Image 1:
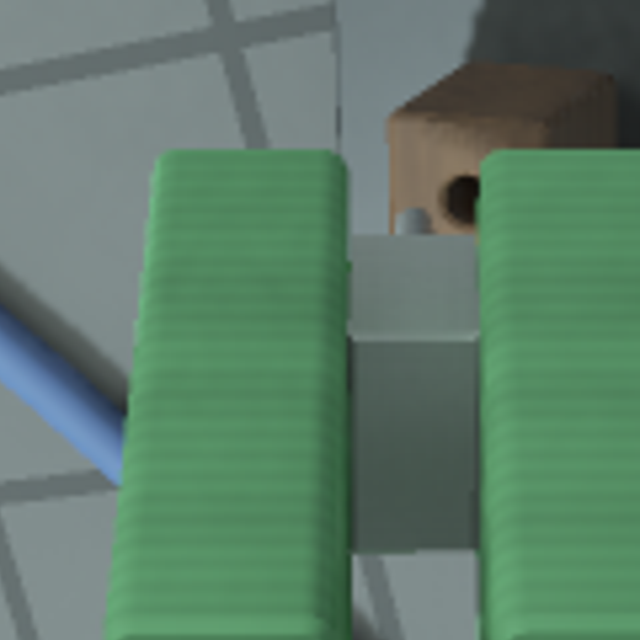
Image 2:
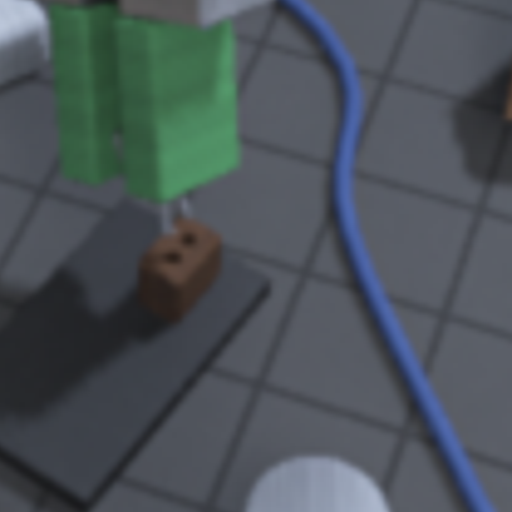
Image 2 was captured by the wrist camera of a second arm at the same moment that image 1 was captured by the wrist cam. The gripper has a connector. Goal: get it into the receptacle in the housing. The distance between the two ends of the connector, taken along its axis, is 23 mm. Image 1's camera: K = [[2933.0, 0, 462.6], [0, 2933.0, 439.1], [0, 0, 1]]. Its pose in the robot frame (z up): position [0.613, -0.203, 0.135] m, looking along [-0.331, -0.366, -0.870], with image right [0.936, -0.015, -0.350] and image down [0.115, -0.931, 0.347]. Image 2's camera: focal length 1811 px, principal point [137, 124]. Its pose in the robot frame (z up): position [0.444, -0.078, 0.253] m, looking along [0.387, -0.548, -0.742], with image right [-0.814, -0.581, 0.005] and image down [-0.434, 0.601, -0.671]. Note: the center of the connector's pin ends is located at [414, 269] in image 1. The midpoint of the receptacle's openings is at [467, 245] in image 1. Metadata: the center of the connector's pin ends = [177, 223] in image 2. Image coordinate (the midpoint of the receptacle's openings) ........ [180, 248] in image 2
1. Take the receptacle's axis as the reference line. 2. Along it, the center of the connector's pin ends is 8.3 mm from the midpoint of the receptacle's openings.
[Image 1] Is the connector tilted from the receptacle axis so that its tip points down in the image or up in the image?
up

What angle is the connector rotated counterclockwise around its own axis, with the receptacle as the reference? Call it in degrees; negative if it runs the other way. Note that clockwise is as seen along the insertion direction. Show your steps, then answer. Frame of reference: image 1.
Across its tip, its midline runs from [396, 269] to [431, 269]
Matched to the receptacle, that would run from [396, 270] to [431, 269]
So it's rolled about 2° clockwise
=> -2

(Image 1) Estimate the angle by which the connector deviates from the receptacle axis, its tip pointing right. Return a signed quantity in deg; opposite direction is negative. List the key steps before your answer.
Tip at [414, 269]
20 mm back along its center line: [414, 418]
If it were straight, that would be at [260, 394]
The difference has a component of 143.4 px right
At about 19.66 px/mm, that's 143.4 / 19.66 = 7.3 mm
Its rear end leans asin(7.3 / 20) = 21° that way, so its tip points left
=> -21

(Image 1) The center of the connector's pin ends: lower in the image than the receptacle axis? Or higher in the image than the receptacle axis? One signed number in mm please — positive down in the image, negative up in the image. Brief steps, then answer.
Tip at [414, 269], receptacle at [467, 245]
Gap along the axis ≈ 8.3 mm
Pushed straight in, it lands at [468, 225]
Its miss has a component of 19.7 px up in the image
Scale that way ≈ 17.05 px/mm
Offset = 19.7 / 17.05 = 1.2 mm
=> -1.2

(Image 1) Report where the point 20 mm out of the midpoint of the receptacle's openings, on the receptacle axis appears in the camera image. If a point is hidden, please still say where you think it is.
[328, 360]

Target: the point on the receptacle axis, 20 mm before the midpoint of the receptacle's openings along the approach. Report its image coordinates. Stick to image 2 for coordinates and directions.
[182, 177]

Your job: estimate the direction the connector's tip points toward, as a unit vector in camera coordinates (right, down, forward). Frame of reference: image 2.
[0.27, 0.81, 0.53]

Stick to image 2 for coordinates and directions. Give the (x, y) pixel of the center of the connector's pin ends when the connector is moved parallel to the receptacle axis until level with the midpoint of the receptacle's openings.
[176, 252]
